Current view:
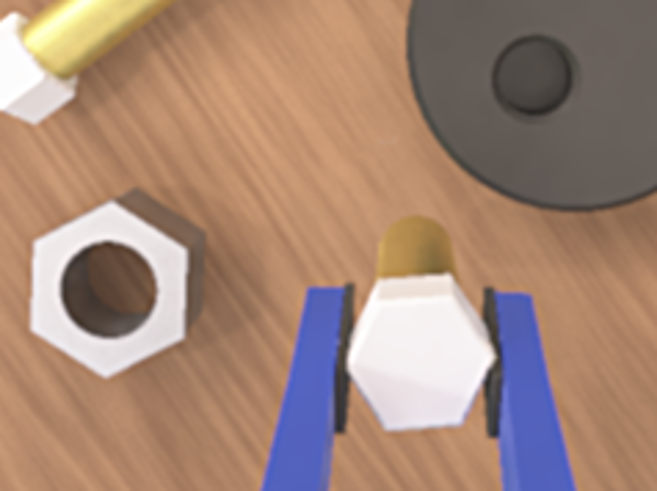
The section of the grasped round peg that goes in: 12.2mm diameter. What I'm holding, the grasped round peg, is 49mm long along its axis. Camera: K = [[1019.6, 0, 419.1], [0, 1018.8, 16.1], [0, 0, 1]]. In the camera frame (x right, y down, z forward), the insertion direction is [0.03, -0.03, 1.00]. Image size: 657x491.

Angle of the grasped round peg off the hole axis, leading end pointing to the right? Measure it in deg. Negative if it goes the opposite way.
-2
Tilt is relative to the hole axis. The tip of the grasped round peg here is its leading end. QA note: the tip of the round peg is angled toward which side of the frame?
Left
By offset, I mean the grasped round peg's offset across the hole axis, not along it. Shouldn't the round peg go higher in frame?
Yes
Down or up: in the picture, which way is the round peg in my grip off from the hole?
down
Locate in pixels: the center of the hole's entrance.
(536, 79)
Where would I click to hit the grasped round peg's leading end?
(416, 252)
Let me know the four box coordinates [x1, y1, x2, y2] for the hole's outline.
[499, 42, 574, 116]
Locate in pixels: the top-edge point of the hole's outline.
(536, 42)
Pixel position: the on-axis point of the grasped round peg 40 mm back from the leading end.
(418, 337)
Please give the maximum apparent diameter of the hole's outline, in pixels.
75 px
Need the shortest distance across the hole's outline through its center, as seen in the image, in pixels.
74 px
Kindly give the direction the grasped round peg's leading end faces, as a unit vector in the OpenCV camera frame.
[-0.01, -0.03, 1.00]
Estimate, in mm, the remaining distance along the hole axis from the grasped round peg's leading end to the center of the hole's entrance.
Hard to tell when looking along the axis: about 0 to 6 mm. A side view would settle it.
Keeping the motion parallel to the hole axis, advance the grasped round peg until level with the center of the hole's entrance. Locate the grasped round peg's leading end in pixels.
(416, 247)
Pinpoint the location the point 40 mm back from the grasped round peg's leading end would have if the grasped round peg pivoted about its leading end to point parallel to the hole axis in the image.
(406, 335)
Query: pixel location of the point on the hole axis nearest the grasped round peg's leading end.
(538, 81)
